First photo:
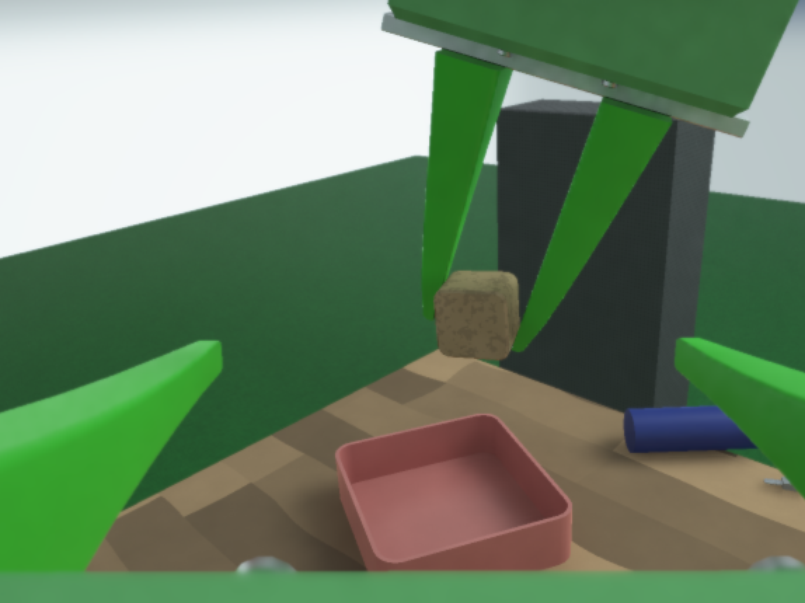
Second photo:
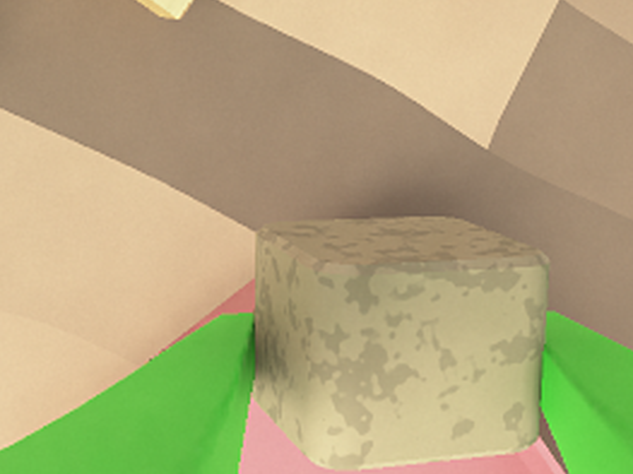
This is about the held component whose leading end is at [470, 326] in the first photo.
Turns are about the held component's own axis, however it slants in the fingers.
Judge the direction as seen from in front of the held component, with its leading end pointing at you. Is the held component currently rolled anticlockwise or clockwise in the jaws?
Anticlockwise
